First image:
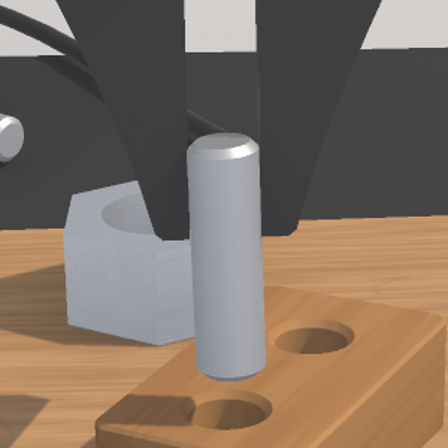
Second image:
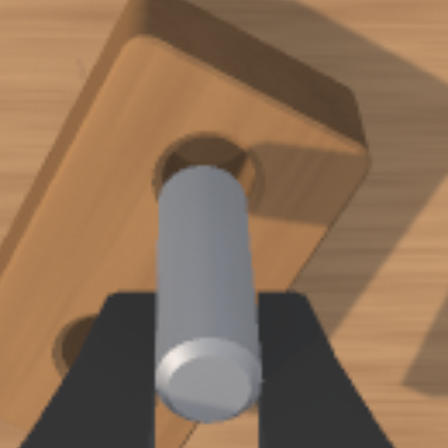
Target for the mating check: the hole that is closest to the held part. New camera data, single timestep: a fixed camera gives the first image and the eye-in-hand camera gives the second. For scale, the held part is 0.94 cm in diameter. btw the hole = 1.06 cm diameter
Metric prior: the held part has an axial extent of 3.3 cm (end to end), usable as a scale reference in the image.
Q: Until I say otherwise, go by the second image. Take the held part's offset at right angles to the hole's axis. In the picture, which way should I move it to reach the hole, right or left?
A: right

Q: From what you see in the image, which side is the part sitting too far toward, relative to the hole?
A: The left

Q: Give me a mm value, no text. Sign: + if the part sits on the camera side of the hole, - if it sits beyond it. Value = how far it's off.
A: 1.2

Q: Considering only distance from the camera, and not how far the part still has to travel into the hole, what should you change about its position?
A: Move it farther from the camera

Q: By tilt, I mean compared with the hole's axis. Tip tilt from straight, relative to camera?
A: 3° toward the camera.

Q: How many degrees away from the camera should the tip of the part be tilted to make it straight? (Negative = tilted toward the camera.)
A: 3°

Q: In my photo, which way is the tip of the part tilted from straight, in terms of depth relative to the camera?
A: Toward the camera
